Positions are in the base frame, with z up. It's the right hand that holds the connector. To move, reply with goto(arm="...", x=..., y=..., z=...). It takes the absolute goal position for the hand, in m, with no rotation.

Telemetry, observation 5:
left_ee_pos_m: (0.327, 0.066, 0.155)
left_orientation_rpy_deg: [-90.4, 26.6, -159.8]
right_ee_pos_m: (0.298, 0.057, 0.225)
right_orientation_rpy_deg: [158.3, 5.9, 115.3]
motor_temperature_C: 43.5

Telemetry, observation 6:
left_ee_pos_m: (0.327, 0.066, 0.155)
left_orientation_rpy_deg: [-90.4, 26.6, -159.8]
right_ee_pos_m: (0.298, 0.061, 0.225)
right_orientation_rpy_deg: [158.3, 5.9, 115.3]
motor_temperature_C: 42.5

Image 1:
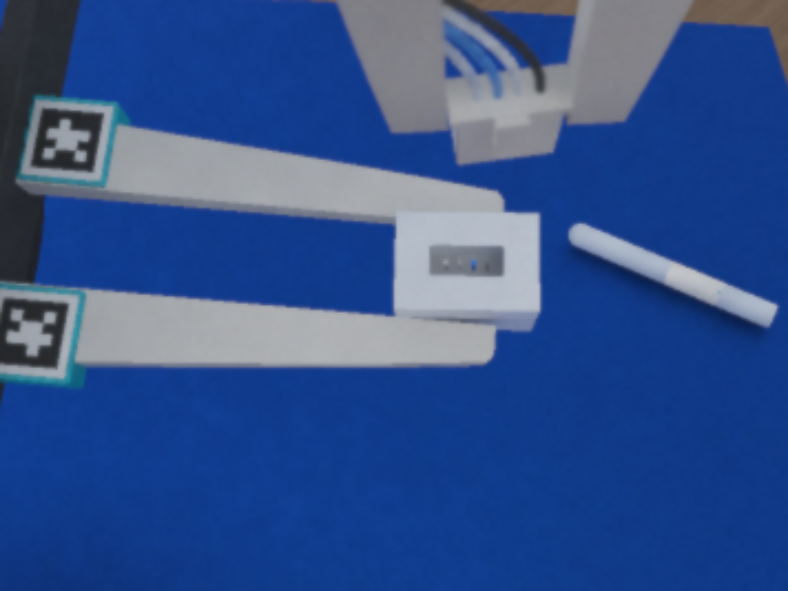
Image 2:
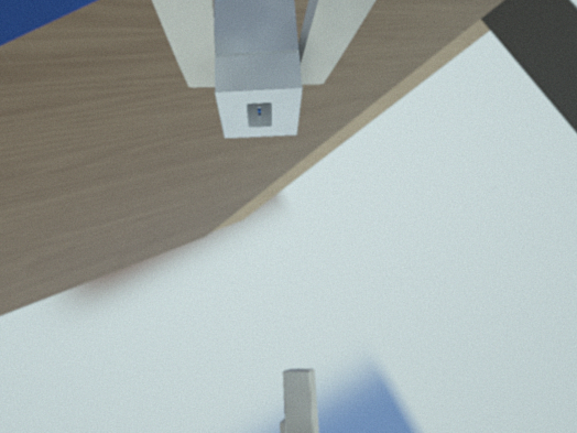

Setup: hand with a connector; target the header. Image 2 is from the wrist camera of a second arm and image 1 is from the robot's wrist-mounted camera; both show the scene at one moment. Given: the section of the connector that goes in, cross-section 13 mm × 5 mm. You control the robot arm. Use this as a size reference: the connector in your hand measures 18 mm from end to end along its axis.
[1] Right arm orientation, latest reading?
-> [158.3, 5.9, 115.3]
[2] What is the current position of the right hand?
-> (0.298, 0.061, 0.225)
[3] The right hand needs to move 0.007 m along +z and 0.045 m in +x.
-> goto(arm="right", x=0.343, y=0.061, z=0.232)
